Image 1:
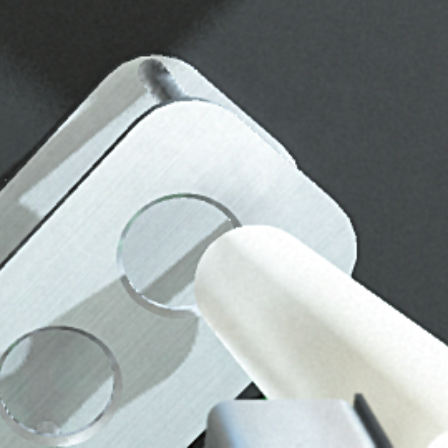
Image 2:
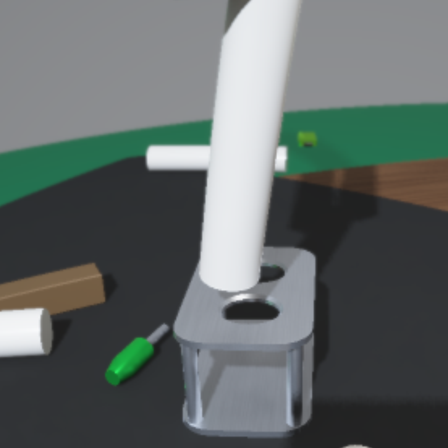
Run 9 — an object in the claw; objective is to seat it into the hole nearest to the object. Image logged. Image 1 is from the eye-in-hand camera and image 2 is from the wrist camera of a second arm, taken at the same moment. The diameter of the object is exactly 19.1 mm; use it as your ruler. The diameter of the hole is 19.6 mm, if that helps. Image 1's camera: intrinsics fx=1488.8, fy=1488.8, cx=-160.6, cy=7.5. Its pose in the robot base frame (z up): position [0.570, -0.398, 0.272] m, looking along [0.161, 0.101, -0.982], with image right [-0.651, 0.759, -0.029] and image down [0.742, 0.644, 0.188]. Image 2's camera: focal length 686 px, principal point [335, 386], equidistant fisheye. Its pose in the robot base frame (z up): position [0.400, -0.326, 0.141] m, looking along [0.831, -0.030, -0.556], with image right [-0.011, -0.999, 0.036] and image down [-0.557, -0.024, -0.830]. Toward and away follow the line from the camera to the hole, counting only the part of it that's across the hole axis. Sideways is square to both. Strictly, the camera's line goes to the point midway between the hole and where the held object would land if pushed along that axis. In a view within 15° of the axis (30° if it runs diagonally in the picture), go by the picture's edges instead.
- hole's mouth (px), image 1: [182, 256]
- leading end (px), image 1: [256, 286]
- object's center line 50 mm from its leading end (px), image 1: [344, 369]
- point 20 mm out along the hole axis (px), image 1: [208, 302]
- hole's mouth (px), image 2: [250, 308]
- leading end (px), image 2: [229, 274]
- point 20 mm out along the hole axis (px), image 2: [249, 252]
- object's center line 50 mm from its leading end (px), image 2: [247, 124]
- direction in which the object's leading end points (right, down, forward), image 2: [-0.18, 0.75, 0.63]
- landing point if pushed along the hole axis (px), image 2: [231, 316]
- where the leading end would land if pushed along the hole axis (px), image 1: [233, 252]
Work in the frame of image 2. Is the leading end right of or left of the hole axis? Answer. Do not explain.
left
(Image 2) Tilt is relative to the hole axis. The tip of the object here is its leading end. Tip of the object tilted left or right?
Left
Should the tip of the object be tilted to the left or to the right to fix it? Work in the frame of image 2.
The tip should be tilted to the right.
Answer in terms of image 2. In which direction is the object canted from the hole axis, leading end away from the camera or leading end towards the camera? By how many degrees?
away, 7°
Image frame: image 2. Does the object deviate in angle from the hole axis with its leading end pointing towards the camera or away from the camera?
away
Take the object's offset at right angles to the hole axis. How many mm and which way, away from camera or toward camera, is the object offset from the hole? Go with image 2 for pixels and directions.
5.2 mm toward the camera.
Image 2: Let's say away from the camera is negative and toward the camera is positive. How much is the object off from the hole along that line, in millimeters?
+5.2 mm
